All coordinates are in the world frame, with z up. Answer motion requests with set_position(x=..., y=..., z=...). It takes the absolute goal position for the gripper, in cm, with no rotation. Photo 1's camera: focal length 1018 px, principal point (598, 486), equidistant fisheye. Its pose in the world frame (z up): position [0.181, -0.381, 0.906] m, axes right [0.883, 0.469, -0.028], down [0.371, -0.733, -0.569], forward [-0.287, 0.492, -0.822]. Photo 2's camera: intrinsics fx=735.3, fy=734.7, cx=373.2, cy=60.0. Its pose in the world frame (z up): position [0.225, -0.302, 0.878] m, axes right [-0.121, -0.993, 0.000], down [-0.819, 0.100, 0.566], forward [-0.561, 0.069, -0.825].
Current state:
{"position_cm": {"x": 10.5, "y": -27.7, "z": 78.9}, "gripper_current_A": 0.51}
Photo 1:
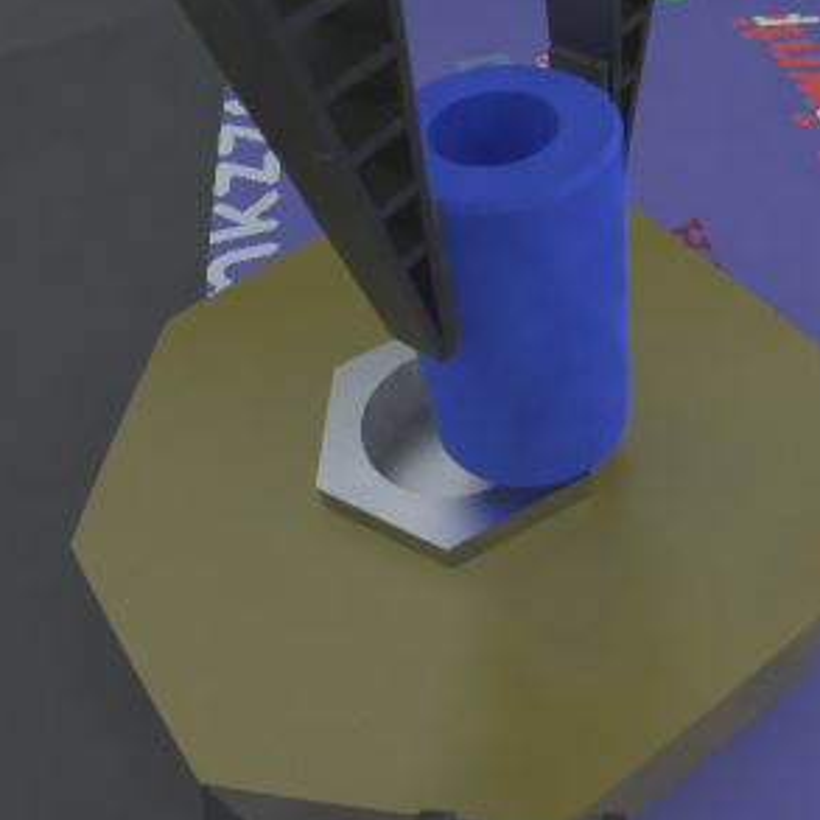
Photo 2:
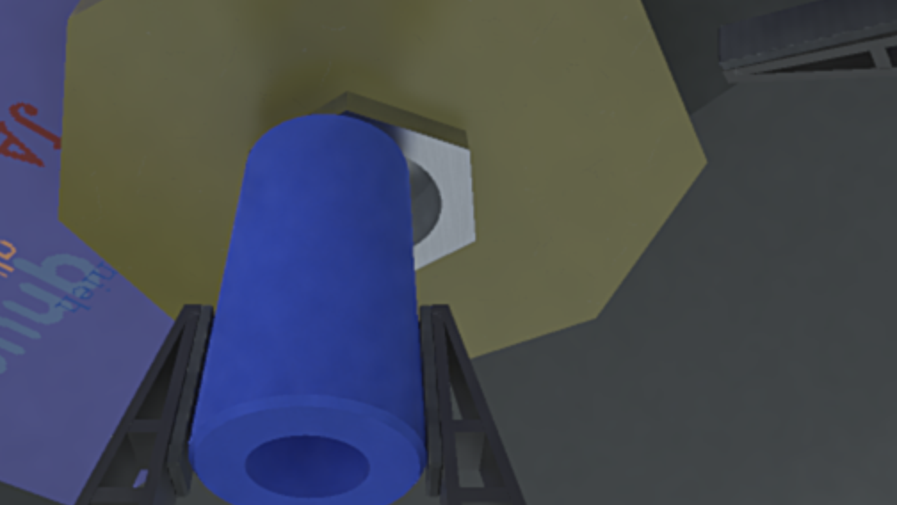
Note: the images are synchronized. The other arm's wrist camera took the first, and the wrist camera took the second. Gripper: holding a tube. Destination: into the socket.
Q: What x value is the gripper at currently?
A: 10.5
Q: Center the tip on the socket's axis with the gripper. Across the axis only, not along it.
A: set_position(x=9.0, y=-28.4, z=78.9)
